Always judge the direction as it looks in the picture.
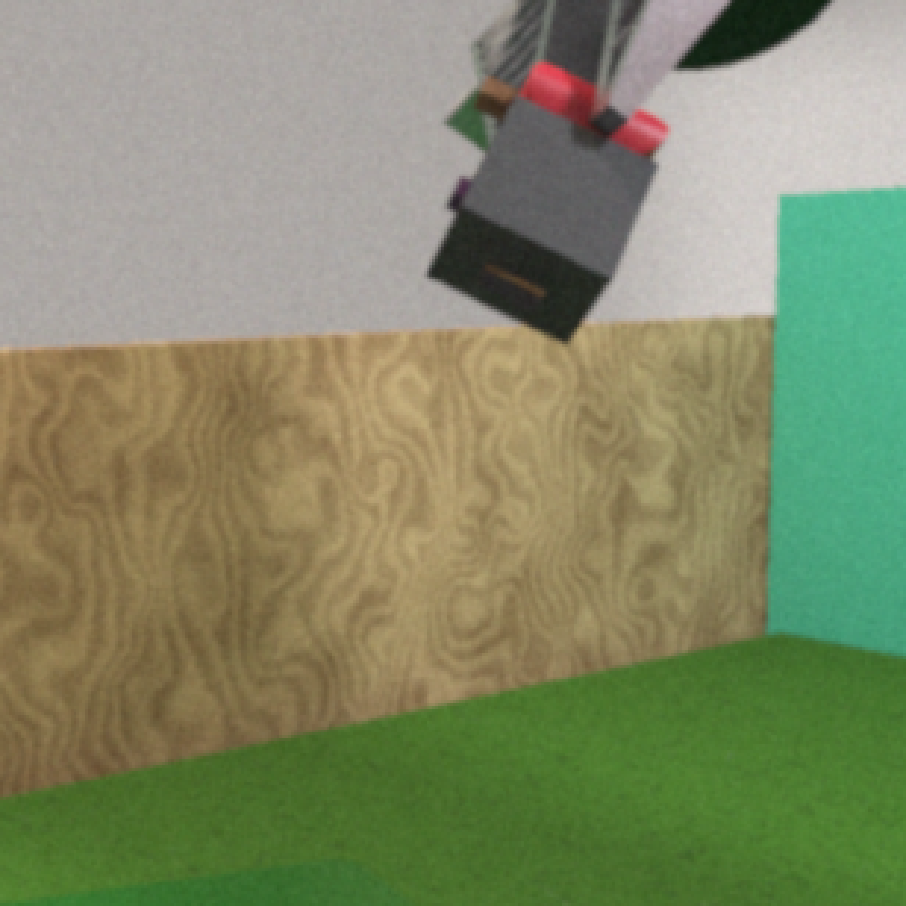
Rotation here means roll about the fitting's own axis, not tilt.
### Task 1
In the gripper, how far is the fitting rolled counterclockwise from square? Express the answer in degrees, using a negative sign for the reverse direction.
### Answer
13
